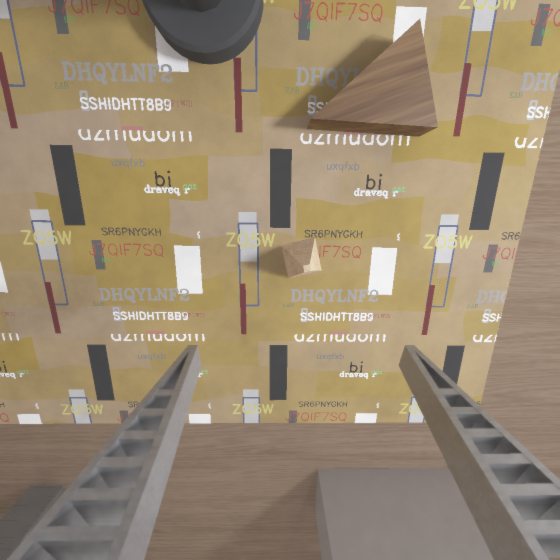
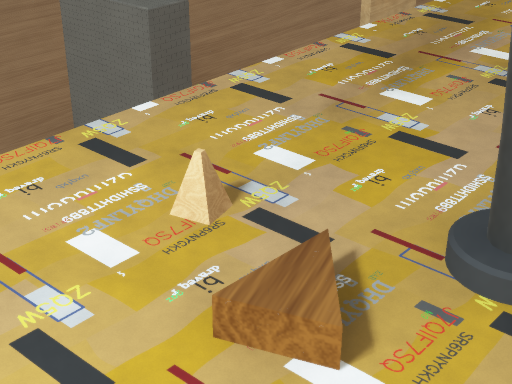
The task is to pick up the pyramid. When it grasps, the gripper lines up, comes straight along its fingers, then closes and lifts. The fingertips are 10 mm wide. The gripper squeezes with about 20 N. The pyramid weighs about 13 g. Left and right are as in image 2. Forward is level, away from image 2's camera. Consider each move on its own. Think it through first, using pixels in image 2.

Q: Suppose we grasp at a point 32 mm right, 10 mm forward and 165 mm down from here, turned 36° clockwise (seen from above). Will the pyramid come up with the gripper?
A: Open fingertips: (203, 192) and (300, 181)
Their height above the table: 5 mm
Way in: a finger hits the pyramid at (199, 182).
Answer: No.

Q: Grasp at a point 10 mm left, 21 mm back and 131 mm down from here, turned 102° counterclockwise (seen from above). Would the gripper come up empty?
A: Open fingertips: (149, 153) and (240, 175)
Their height above the table: 39 mm
Way in: clear.
The fingers overlap it by 6 mm from their tips.
Width at the pads: 9 mm
Once gripped, the pads press on it about 20° from head-on.
Weight: about 13 g
Center of mass: (201, 192)
The pads can hold that.
Answer: No

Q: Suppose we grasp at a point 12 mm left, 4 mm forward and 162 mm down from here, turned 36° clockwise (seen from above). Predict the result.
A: Open fingertips: (144, 192) and (243, 182)
Their height above the table: 8 mm
Way in: clear.
The fingers overlap it by 4 mm from their tips.
They meet a corner or a slope.
That's too steep for friction to hold.
Answer: It slips out as the fingers close.

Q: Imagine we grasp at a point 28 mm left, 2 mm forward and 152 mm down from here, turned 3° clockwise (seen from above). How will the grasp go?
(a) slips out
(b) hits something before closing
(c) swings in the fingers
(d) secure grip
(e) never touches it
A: Open fingertips: (131, 193) and (210, 161)
Their height above the table: 18 mm
Way in: clear.
Between the pads: nothing. They close 11 mm to the side of it.
Answer: e
